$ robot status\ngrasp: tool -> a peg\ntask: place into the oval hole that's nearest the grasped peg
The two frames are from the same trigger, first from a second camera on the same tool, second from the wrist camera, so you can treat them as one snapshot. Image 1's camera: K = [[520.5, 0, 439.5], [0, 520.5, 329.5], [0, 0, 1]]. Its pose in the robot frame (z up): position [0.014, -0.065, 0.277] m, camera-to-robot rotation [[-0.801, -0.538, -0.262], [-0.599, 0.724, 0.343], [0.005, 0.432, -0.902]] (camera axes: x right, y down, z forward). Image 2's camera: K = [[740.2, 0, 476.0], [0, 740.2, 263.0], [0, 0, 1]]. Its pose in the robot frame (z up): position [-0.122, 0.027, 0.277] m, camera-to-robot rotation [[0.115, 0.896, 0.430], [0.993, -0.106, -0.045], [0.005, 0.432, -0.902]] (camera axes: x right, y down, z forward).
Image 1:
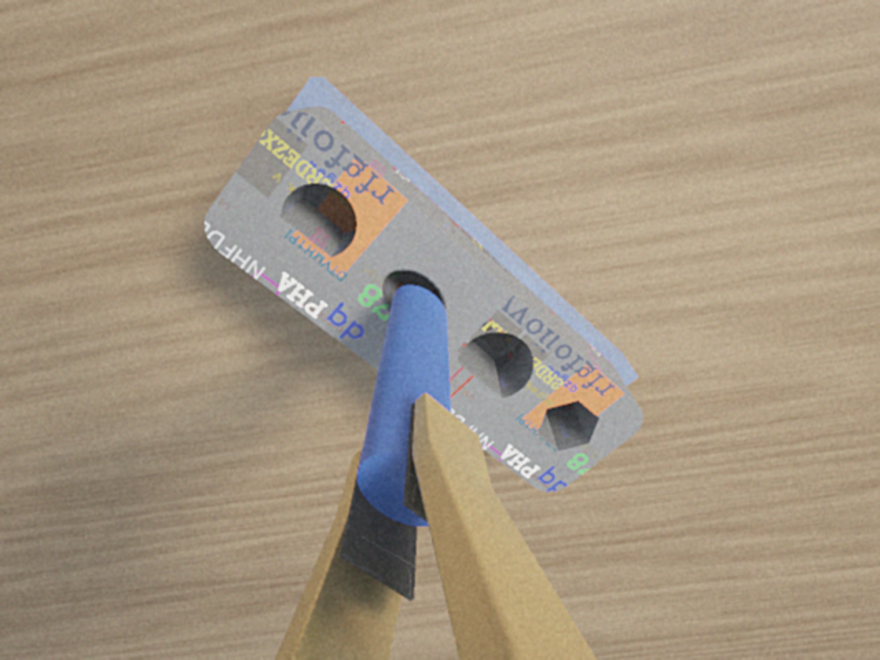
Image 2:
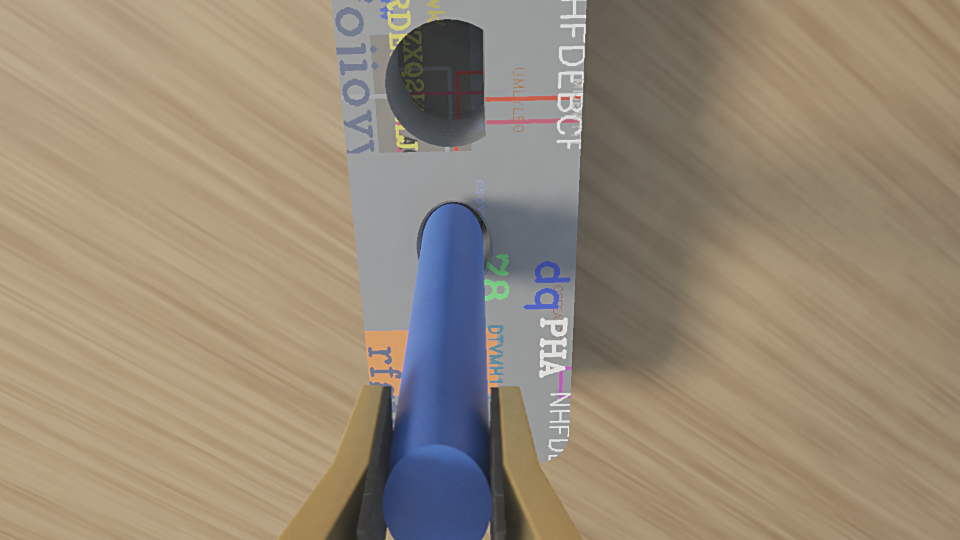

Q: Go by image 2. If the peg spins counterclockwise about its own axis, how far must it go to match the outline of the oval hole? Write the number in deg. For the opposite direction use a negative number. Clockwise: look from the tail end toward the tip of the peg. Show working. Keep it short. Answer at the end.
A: Across its tip, its midline runs from (422, 244) to (483, 245)
Matched to the oval hole, that would run from (422, 245) to (483, 244)
So it's rolled about 2° clockwise
Answer: 2
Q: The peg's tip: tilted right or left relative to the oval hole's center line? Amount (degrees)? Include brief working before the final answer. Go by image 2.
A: Tip at (452, 244)
50 mm back along its center line: (447, 330)
If it were straight, that would be at (447, 330)
The difference has a component of 0.0 px left
At about 4.19 px/mm, that's 0.0 / 4.19 = 0.0 mm
Its tail end leans asin(0.0 / 50) = 0° that way
Answer: 0 deg
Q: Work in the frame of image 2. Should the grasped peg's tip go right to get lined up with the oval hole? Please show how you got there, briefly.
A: Tip at (452, 244), oval hole at (454, 248)
Gap along the axis ≈ 6.7 mm
Pushed straight in, it lands at (453, 236)
Its miss has a component of 2.2 px left
Scale that way ≈ 3.23 px/mm
Offset = 2.2 / 3.23 = 0.7 mm
Answer: yes
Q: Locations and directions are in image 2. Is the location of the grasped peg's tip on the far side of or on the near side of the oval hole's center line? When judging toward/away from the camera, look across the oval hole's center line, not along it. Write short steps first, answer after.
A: Image 2: tip at (452, 244), oval hole at (454, 248)
Image 1: tip at (420, 310), oval hole at (412, 298)
Let g be the gap along the axis, d the offset away from image 2's camera, and s the offset to the right in image 2
s ≈ -0.7 mm
In image 2 it looks -1.0 mm out along the axis: 0.41 g + 0.91 d = -1.0
In image 1 it looks 4.5 mm out along the axis: 0.38 g - 0.59 d + 0.71 s = 4.5
Solving: g = 6.7 mm, d = -4.1 mm
Answer: near side
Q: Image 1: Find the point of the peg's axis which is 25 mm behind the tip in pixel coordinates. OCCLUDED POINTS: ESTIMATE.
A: (418, 336)
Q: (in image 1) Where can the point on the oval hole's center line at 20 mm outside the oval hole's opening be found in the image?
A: (410, 317)
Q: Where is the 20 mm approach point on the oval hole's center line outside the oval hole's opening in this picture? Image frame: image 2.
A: (453, 277)
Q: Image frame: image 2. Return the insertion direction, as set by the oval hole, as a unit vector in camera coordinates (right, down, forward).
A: [0.00, -0.43, 0.90]
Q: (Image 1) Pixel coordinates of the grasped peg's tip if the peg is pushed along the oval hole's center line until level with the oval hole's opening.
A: (420, 304)
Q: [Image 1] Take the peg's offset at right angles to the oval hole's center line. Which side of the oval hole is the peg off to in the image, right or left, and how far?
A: Right, 3.5 mm
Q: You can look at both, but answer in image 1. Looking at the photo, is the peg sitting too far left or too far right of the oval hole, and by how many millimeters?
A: Too far right, 3.5 mm
